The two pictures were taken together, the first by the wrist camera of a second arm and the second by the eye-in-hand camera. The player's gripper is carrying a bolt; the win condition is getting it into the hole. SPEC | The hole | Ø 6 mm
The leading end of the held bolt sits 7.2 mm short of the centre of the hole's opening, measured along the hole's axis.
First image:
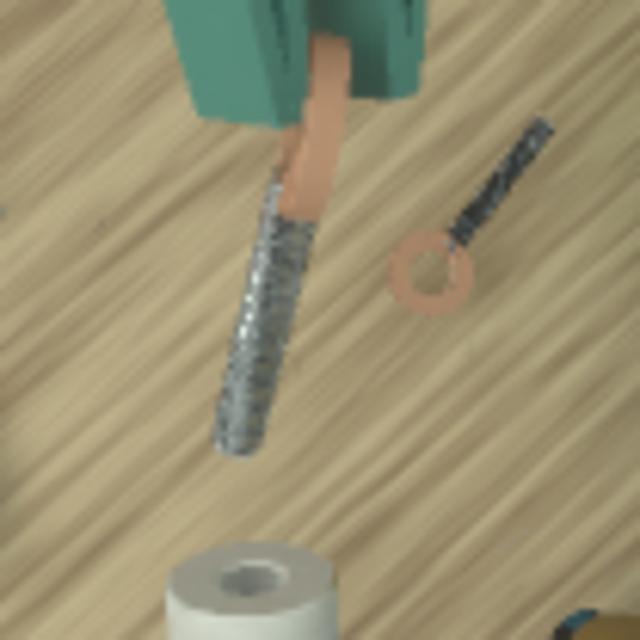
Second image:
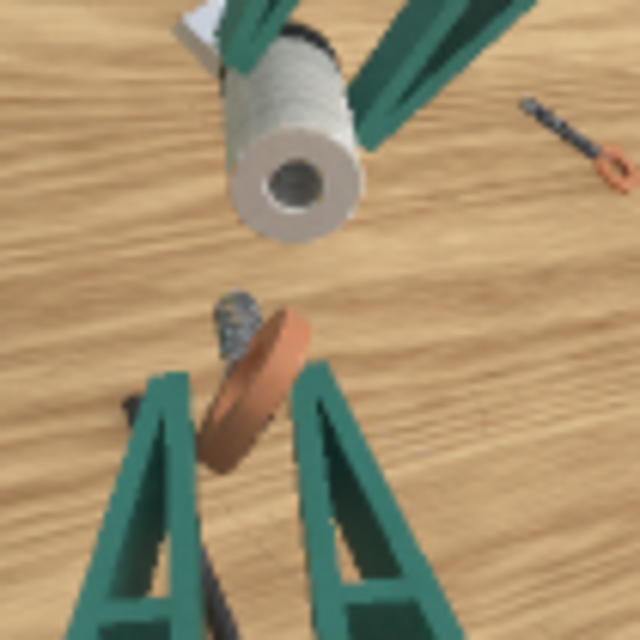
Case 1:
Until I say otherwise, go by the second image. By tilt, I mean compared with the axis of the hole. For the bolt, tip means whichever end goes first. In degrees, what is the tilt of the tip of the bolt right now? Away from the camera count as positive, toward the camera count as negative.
+23°

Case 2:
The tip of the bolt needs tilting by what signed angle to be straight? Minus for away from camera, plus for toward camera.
+23°

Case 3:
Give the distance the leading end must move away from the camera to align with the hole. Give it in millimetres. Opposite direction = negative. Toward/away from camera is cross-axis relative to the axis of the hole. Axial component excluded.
-10.3

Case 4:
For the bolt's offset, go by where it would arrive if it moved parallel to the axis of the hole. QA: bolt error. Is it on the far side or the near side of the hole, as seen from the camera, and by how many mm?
Far side, 10.3 mm

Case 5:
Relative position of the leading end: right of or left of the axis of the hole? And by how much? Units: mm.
Left, 8.0 mm

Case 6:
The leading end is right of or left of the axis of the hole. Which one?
Left
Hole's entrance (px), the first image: (251, 577)
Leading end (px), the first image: (235, 442)
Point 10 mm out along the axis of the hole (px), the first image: (245, 470)
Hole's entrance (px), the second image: (296, 186)
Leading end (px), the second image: (236, 312)
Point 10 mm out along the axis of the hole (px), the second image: (303, 235)
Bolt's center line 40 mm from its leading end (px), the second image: (255, 405)
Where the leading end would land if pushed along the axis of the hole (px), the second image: (233, 274)
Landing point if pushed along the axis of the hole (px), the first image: (240, 513)

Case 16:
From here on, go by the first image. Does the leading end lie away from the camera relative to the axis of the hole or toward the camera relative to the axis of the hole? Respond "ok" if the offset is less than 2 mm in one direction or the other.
Away

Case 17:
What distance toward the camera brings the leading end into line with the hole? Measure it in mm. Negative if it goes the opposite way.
13.0

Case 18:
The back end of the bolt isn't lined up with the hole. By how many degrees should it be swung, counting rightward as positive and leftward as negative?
-13°
